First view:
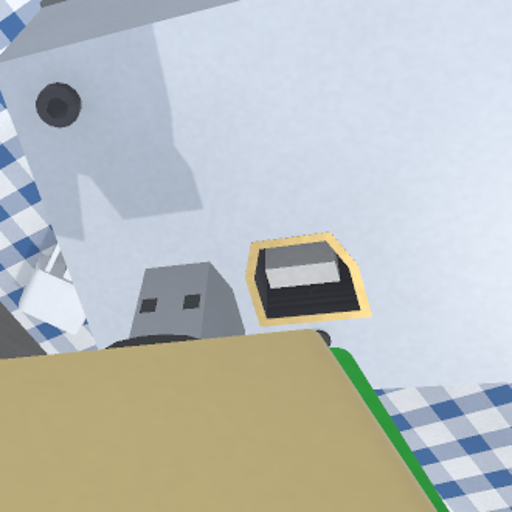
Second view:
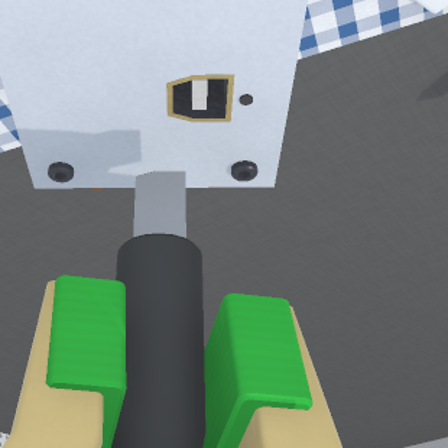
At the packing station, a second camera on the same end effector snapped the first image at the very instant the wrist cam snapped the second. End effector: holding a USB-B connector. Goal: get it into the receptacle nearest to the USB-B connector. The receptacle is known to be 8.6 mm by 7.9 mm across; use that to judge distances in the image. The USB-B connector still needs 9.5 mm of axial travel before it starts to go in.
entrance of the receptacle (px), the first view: (302, 280)
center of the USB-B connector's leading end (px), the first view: (188, 298)
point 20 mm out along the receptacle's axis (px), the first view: (312, 439)
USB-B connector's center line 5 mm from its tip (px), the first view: (183, 335)
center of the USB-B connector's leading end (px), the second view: (160, 185)
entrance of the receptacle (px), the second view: (199, 99)
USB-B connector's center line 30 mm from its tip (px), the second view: (157, 379)
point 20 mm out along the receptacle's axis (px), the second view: (202, 214)
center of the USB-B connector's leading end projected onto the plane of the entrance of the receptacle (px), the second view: (161, 136)
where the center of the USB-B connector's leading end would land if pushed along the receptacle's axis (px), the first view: (197, 240)

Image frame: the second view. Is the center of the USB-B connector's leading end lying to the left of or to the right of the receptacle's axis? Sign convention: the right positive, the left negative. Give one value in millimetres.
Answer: -5.8

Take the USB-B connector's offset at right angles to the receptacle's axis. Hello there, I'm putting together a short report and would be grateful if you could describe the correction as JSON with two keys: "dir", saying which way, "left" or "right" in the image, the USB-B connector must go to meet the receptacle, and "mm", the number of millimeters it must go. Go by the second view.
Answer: {"dir": "right", "mm": 5.8}

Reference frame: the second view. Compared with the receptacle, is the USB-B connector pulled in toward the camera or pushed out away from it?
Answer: Pushed out

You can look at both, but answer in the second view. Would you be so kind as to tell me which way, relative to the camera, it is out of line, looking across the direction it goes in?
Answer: Away from the camera
